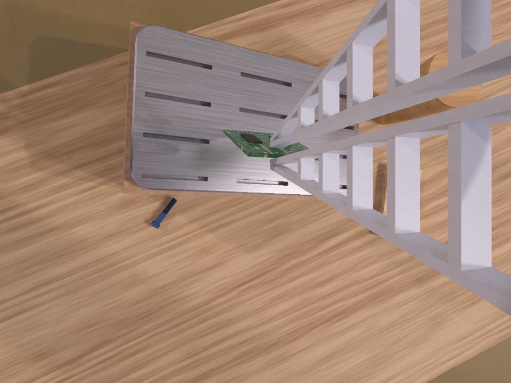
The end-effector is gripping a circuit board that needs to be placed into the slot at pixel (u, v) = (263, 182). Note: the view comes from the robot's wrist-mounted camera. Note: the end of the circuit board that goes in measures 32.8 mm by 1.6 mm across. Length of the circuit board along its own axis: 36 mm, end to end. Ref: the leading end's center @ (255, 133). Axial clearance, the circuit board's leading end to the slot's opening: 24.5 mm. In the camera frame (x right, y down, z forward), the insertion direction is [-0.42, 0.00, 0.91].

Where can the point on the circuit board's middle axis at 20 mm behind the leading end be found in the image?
(271, 145)
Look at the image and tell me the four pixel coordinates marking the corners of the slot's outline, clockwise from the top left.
(236, 178), (288, 181), (288, 185), (236, 183)
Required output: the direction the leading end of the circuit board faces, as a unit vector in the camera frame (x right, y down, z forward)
[-0.35, -0.42, 0.84]
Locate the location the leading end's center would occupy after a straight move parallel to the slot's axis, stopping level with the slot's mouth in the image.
(237, 140)
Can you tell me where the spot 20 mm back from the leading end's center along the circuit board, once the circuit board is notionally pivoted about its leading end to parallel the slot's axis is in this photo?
(275, 125)
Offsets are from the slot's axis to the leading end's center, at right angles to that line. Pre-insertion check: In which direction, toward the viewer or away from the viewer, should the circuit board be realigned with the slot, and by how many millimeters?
Away from the viewer, 11 mm
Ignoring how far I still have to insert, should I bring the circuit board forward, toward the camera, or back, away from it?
I should bring it back.
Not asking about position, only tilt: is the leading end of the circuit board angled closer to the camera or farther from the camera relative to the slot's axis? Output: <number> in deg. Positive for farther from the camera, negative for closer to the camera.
8
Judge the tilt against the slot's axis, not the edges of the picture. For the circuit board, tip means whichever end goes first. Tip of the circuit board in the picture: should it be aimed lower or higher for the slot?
lower
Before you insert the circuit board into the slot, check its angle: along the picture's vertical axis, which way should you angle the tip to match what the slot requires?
Down
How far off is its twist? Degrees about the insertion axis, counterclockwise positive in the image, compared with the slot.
+2
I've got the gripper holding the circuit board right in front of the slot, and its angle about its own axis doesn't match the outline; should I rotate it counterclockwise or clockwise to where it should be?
Rotate it 2° clockwise.
